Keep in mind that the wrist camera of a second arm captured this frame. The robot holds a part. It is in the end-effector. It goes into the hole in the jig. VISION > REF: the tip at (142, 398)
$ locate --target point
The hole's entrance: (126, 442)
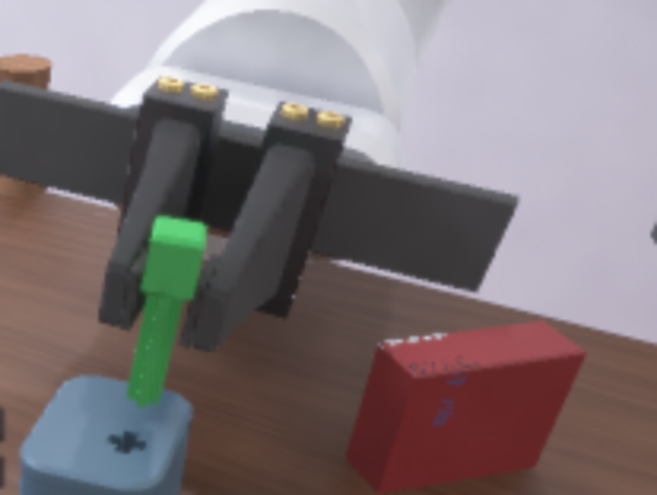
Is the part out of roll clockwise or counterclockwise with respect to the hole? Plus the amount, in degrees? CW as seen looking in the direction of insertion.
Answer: Hard to tell from this view: somewhere between 3° clockwise and 35° counterclockwise. I'd look again from closer, or from another side.
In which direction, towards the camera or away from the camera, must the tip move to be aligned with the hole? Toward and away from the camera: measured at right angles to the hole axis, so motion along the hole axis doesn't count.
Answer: Towards
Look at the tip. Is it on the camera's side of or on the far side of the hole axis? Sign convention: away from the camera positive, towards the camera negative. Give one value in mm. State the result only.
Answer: +9.9
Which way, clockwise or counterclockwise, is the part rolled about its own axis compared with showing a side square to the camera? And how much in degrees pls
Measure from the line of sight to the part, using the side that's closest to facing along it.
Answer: Unclear from this view: somewhere between 4° clockwise and 35° counterclockwise. I'd look again from closer, or from another side.
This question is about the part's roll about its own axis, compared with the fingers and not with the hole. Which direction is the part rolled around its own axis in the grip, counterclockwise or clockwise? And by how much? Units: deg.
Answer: Unclear from this view: somewhere between 1° counterclockwise and 40° counterclockwise. I'd look again from closer, or from another side.
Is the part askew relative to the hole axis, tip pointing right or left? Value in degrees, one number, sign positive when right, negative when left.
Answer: -5
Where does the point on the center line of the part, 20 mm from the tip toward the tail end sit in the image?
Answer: (161, 313)
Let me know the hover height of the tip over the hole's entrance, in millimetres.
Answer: 4.9
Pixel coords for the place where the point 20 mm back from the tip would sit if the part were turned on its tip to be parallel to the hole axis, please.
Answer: (152, 312)
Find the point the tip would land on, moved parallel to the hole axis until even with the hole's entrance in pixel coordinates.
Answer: (140, 417)
